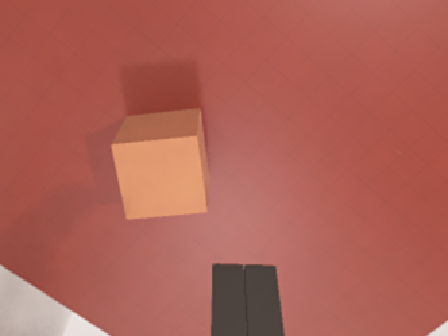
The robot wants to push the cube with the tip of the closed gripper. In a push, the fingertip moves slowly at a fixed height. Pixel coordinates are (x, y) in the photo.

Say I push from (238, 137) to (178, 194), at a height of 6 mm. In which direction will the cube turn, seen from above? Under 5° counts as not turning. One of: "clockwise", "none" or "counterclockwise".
clockwise
